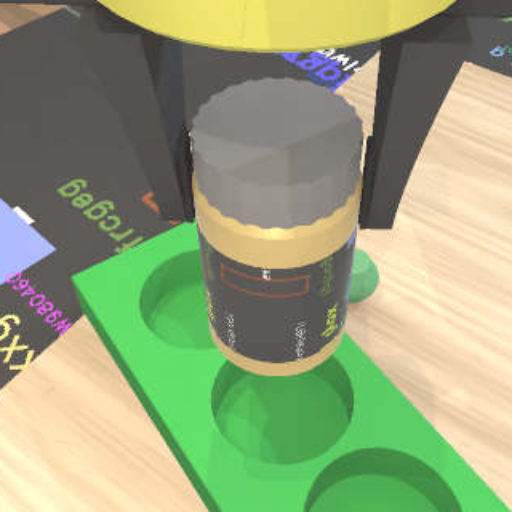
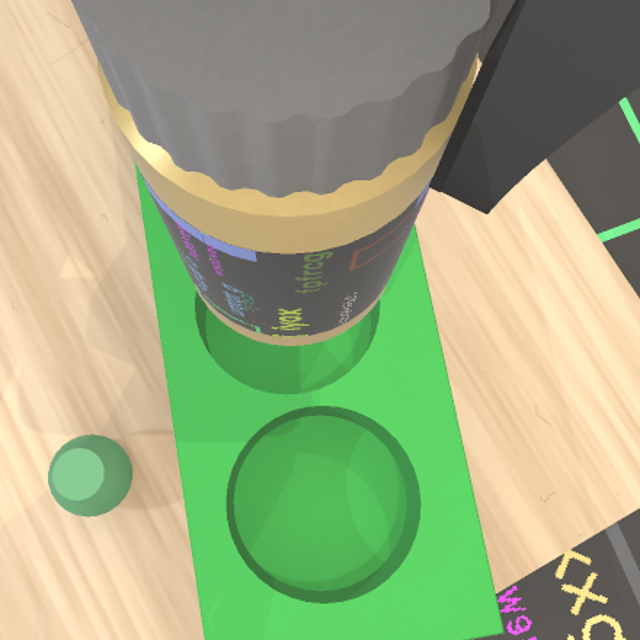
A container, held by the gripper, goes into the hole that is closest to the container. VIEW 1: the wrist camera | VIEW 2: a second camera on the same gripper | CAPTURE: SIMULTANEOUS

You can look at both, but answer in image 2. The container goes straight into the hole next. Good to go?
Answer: Yes. It's lined up and straight, so push it straight in.
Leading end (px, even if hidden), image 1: (277, 320)
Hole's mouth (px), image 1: (282, 396)
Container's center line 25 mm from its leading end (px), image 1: (277, 263)
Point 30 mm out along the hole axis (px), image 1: (283, 343)
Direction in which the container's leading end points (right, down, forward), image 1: [0.00, 0.69, 0.72]
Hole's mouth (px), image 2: (287, 303)
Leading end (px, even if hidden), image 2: (290, 248)
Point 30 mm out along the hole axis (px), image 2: (285, 258)
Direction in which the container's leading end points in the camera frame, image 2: [0.00, 0.16, 0.99]
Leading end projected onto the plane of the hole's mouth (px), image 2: (291, 309)
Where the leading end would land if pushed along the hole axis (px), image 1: (277, 392)
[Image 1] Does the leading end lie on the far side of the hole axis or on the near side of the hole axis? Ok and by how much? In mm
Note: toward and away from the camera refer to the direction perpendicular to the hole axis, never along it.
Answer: Far side, 1 mm
